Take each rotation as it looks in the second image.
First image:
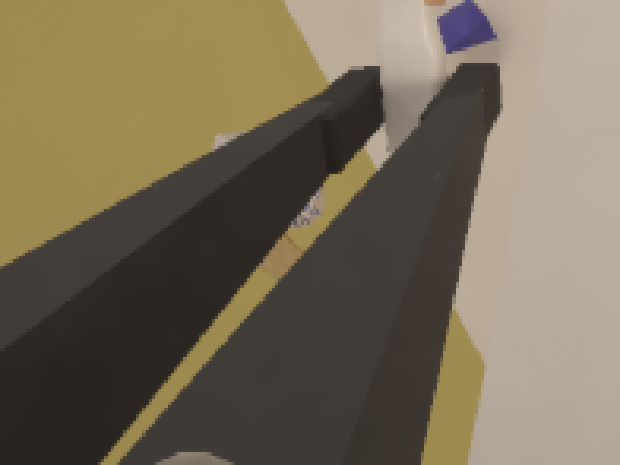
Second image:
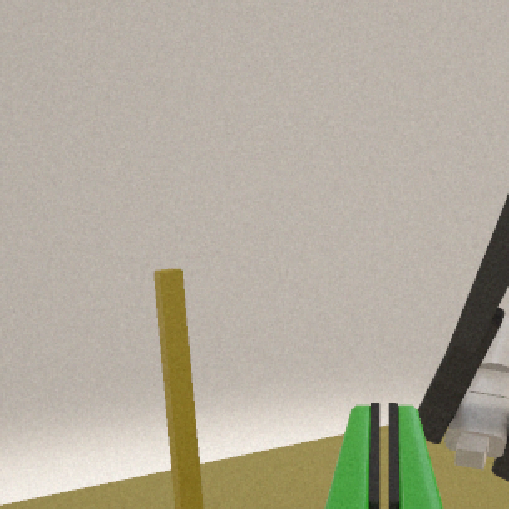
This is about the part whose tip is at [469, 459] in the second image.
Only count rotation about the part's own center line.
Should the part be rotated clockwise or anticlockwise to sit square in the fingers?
Clockwise
